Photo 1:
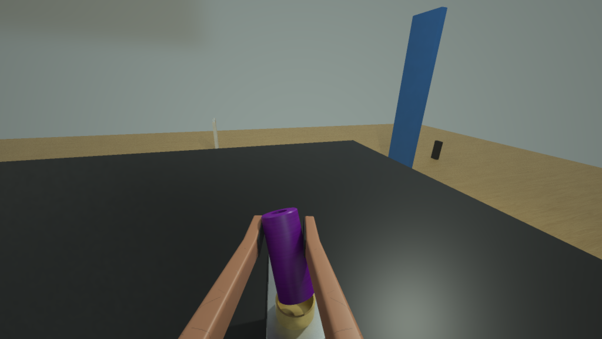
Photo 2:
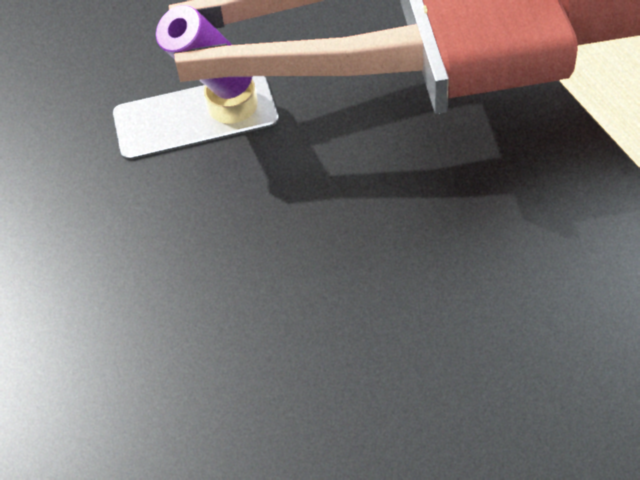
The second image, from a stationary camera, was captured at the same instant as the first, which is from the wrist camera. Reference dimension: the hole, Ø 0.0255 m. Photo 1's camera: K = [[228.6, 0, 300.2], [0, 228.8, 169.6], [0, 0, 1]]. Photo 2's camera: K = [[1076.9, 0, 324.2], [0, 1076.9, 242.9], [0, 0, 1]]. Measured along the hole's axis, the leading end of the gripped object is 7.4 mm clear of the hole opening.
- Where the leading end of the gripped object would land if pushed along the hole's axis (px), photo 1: x=296, y=301
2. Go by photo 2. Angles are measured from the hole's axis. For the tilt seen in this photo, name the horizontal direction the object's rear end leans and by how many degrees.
Left, 22.7°
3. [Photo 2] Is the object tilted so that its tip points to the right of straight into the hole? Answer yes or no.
yes
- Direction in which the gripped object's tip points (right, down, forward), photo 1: [0.21, 0.98, -0.02]
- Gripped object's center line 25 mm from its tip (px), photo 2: x=209, y=56
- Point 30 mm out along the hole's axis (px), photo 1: x=296, y=265
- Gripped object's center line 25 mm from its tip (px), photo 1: x=288, y=257
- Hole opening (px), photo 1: x=295, y=298
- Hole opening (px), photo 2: x=229, y=88
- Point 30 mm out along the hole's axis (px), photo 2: x=221, y=47
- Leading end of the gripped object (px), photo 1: x=296, y=293
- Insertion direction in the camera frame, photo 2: [0.06, 0.60, 0.80]
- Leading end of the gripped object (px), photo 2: x=232, y=77
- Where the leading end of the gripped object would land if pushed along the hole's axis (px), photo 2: x=233, y=87
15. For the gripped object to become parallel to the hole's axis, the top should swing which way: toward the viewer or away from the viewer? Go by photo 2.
Away
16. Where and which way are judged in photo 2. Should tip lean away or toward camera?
toward
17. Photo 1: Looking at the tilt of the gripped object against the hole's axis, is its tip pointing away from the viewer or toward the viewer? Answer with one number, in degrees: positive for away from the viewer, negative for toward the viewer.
-22.8
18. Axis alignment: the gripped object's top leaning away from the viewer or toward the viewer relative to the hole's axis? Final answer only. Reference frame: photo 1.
Away
